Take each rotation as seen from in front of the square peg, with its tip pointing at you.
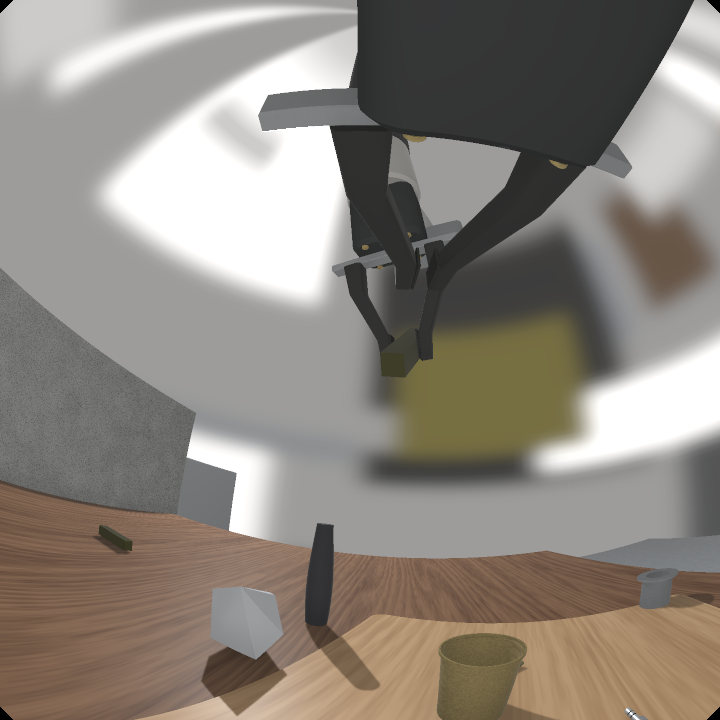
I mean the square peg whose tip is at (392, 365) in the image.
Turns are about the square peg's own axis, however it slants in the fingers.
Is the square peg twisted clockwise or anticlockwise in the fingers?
Clockwise
